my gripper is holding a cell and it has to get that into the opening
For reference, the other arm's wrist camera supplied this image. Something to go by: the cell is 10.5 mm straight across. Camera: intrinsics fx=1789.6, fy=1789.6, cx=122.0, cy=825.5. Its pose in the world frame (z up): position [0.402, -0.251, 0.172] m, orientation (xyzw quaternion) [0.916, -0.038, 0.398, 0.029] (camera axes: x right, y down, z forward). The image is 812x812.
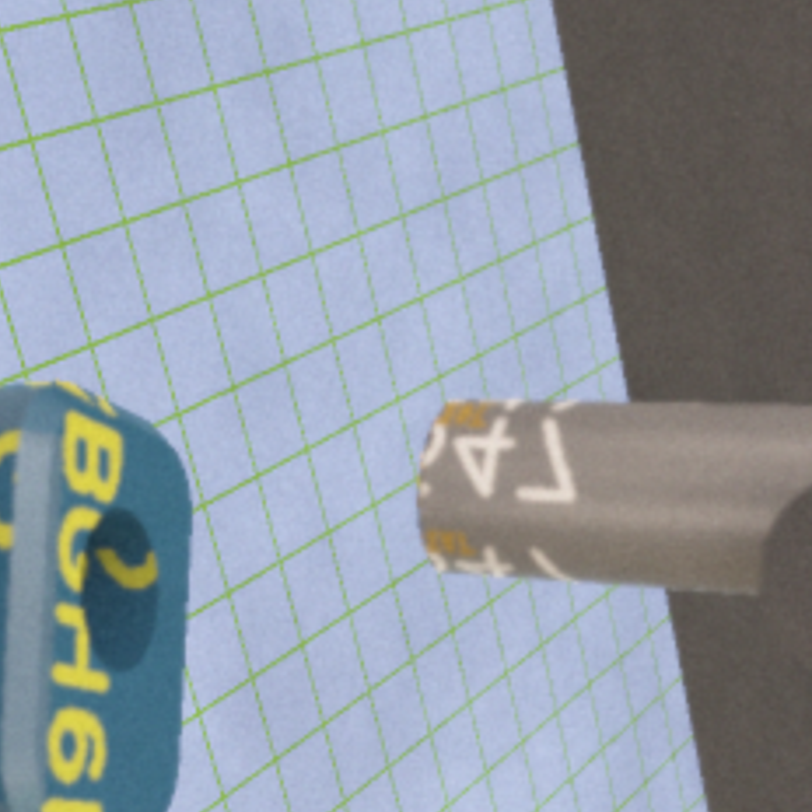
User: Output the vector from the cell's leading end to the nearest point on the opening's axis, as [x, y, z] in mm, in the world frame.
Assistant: [1.3, -5.8, -0.6]

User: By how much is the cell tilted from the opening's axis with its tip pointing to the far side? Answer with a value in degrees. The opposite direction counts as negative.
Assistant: 0.8

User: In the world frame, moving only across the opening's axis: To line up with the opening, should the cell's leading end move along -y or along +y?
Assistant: -y

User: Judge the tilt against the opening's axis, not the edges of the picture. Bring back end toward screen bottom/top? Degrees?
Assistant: Toward screen top, 5.1°

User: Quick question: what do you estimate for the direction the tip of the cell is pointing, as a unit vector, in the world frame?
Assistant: [-0.24, 0.13, -0.96]

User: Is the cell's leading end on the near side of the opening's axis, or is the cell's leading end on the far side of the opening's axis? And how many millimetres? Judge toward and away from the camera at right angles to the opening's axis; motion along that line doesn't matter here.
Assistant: Near side, 1 mm
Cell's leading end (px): (444, 486)
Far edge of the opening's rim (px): (158, 587)
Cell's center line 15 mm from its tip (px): (695, 497)
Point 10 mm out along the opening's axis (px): (254, 587)
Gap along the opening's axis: 23 mm
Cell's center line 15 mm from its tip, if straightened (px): (697, 473)
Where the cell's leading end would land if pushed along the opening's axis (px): (109, 502)
